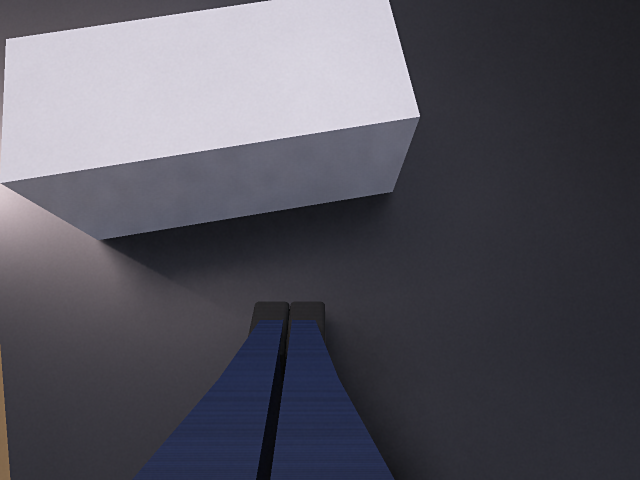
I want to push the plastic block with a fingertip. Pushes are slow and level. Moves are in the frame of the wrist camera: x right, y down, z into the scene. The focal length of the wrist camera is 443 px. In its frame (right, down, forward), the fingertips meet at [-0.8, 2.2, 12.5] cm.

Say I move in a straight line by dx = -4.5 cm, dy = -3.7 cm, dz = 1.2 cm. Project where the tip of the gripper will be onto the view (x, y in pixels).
[147, 191]

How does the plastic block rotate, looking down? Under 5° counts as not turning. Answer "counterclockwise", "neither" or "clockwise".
clockwise
